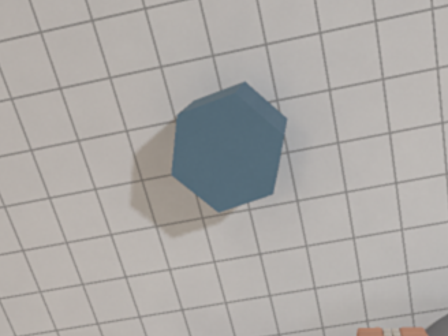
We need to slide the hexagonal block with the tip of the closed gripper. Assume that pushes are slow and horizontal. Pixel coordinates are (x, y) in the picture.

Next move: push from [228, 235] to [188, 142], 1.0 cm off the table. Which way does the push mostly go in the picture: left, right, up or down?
up

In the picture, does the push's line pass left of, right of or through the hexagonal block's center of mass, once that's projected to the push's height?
Left of it

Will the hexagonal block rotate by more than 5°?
Yes
